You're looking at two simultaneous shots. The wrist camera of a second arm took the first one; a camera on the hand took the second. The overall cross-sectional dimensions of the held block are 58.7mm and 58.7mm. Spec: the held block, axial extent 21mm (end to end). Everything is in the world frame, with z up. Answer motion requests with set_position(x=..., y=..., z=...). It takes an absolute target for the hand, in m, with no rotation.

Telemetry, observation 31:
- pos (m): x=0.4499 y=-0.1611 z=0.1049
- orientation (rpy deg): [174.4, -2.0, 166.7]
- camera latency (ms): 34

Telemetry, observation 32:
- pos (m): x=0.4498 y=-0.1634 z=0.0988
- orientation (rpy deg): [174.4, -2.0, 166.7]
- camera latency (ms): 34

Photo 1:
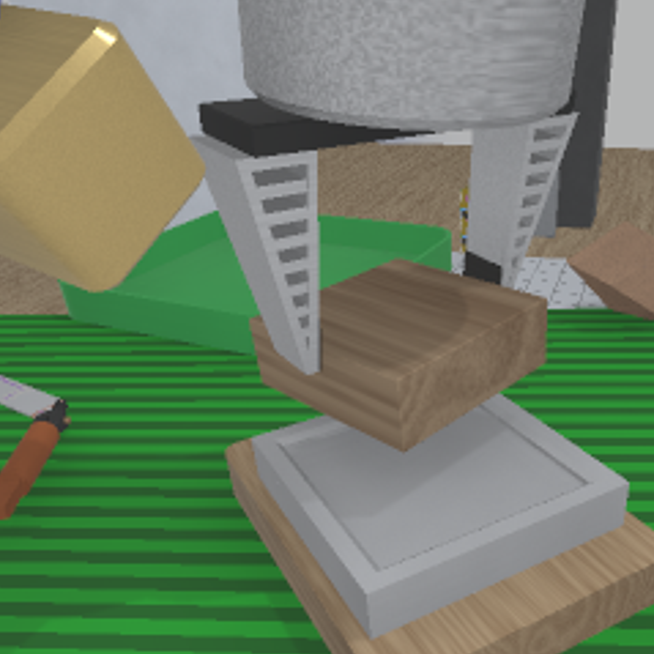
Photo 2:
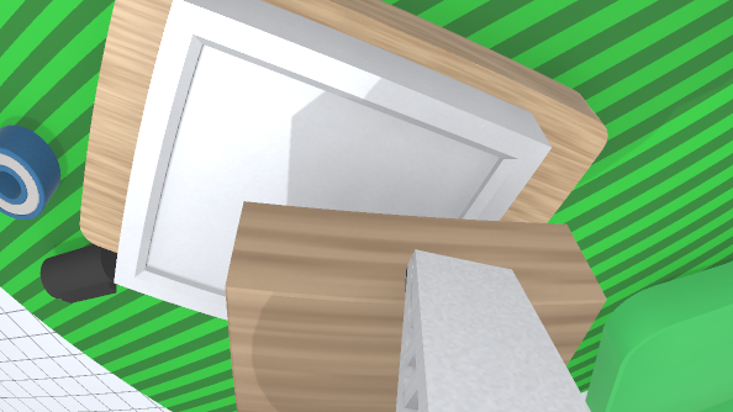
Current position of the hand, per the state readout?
x=0.4498 y=-0.1634 z=0.0988
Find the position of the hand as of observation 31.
x=0.4499 y=-0.1611 z=0.1049
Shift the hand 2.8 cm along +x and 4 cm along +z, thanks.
set_position(x=0.4778, y=-0.1634, z=0.1388)
